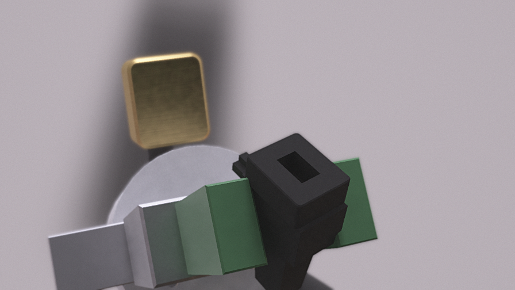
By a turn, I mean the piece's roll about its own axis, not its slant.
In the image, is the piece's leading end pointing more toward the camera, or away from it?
Toward
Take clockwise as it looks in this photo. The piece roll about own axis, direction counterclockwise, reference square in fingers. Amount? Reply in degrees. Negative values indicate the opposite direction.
18
